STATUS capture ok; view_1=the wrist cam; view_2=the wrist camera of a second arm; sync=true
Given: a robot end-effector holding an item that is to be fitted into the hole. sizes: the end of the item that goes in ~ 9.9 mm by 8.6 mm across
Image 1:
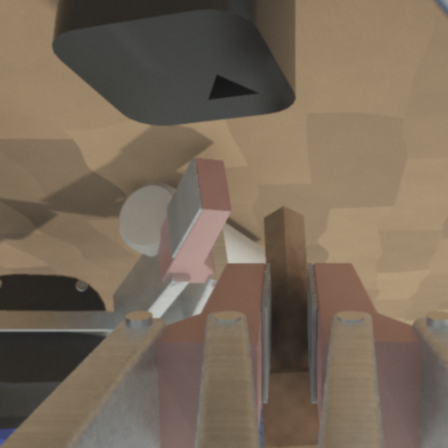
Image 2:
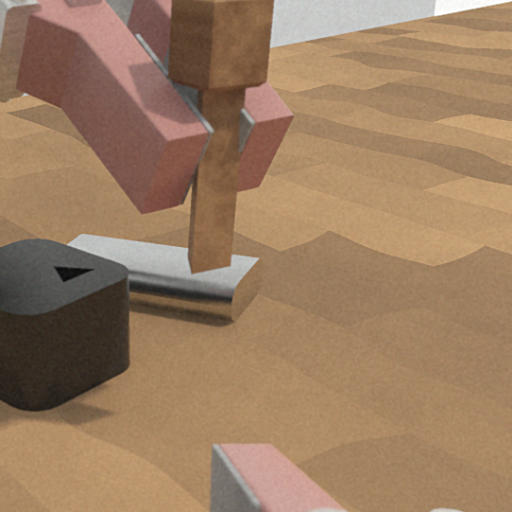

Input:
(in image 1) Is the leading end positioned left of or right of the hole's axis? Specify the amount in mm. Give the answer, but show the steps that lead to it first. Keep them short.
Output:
Leading end at [283, 213], hole at [228, 89]
Gap along the axis ≈ 12.8 mm
Pushed straight in, it lands at [283, 163]
Its miss has a component of 55.9 px right
Scale that way ≈ 4.51 px/mm
Offset = 55.9 / 4.51 = 12.4 mm
Answer: 12.4 mm right
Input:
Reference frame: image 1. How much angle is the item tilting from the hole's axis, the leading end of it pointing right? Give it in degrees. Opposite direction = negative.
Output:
-3
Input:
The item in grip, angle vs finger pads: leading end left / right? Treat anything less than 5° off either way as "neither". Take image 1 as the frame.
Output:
neither
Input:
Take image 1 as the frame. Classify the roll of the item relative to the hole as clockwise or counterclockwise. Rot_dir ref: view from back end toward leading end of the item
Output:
Clockwise
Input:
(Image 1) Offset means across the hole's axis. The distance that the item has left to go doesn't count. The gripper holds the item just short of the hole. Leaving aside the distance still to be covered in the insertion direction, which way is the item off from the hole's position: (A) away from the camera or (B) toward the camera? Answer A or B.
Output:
A
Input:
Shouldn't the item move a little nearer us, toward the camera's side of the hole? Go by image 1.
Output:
Yes
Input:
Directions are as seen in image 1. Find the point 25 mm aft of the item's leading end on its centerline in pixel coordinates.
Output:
[289, 316]
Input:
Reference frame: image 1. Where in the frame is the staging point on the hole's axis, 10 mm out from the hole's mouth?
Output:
[226, 136]
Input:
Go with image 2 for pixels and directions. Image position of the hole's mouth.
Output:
[70, 272]
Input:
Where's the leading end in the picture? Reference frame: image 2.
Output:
[203, 265]
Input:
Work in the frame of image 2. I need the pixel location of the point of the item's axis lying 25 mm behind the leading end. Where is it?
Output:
[211, 147]
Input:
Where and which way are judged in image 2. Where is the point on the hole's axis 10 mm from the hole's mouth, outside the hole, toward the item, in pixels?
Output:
[69, 234]
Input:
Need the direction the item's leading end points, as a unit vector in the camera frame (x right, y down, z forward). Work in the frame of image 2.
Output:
[0.01, 0.90, 0.44]
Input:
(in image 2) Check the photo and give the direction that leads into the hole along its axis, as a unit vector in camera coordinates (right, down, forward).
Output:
[0.06, 0.89, 0.45]
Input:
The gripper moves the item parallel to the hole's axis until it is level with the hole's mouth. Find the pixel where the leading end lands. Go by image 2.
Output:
[201, 321]
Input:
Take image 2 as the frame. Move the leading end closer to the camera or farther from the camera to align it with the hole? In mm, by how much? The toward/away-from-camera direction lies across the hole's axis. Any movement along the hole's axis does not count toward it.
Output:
28.3 mm farther
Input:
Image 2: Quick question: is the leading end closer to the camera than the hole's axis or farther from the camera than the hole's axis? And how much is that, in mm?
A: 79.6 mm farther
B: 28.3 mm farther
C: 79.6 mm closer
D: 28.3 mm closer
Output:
D
